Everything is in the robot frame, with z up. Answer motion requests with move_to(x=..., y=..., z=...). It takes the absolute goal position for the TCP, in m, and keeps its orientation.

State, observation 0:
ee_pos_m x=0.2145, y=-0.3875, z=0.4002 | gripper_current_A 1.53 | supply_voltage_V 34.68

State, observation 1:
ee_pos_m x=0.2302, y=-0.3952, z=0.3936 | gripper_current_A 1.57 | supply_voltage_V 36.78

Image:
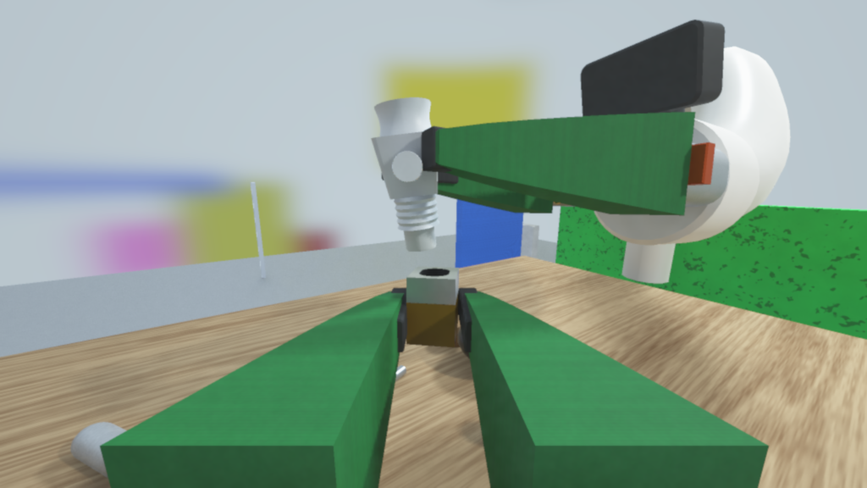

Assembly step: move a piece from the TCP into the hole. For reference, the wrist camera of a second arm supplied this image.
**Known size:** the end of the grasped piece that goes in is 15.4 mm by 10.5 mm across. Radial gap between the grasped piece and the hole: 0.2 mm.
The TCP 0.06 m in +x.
move_to(x=0.2902, y=-0.3952, z=0.3936)
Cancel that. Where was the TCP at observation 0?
x=0.2145, y=-0.3875, z=0.4002
